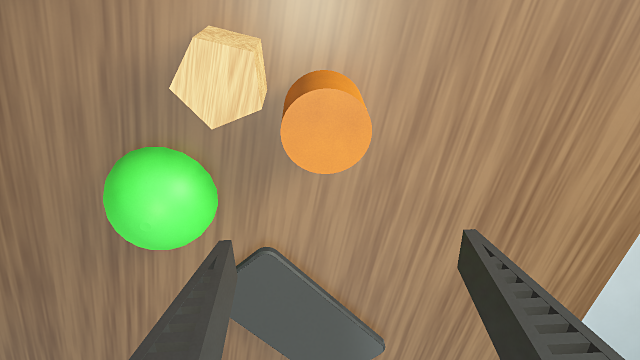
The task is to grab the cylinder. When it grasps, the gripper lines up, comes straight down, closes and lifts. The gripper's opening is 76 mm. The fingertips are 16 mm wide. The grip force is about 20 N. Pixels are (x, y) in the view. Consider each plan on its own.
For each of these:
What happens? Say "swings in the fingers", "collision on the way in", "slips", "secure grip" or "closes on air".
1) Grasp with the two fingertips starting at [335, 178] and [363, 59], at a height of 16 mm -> secure grip
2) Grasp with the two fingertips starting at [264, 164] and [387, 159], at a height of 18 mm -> slips
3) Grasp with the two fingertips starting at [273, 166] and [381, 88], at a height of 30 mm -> secure grip
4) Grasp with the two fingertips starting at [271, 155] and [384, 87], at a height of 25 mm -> secure grip
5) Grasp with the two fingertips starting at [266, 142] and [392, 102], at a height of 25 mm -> secure grip
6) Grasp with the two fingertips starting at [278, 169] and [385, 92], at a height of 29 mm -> secure grip
